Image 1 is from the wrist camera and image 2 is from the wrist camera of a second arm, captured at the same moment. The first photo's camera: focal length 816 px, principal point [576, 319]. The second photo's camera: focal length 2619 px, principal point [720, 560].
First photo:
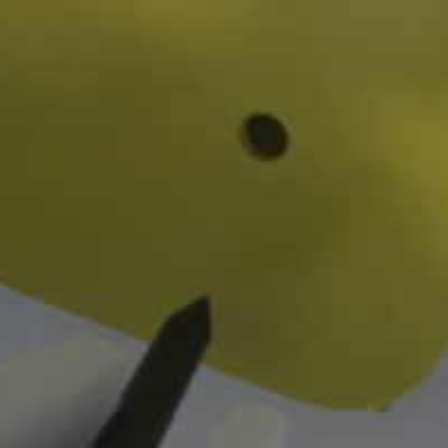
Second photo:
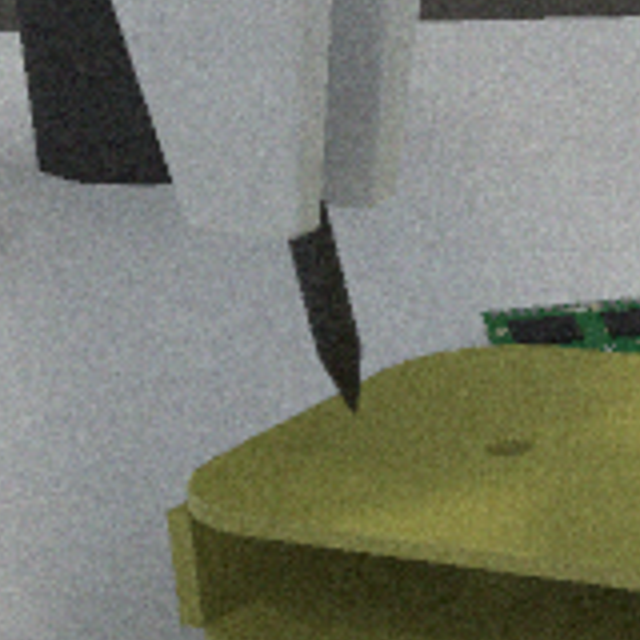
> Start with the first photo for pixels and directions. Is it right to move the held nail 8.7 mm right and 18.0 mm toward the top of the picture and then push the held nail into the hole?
Not yet. Swing the held nail's back end 7.3 deg left and 6.8 deg toward the top of the picture, pivoting on its tip. Then make that move, and slide it straight in.
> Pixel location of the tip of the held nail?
[205, 297]
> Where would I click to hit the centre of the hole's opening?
[263, 137]
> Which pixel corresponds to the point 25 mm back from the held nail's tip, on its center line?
[133, 433]
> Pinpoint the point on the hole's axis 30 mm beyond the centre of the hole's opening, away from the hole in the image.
[123, 218]
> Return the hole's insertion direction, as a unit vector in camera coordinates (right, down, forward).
[0.00, -0.41, 0.91]
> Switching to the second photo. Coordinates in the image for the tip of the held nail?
[355, 411]
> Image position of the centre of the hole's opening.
[509, 448]
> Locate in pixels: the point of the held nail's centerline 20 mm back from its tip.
[313, 247]
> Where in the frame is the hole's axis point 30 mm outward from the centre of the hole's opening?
[488, 179]
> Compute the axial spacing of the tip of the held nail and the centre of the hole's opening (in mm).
2.2 mm
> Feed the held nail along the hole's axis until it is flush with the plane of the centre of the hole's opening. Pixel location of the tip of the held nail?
[356, 430]
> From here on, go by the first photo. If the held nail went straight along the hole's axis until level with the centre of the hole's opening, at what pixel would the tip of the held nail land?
[213, 290]
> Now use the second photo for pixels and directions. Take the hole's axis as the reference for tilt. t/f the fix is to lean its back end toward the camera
false
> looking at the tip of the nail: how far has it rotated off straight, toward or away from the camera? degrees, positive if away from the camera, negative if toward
+6.4°
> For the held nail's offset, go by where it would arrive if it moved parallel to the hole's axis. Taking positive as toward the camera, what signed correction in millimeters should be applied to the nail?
+11.0 mm
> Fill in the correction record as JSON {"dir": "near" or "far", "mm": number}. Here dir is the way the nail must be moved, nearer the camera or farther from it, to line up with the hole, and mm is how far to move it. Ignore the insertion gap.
{"dir": "near", "mm": 11.0}
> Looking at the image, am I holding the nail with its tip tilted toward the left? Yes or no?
No
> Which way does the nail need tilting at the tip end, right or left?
Left
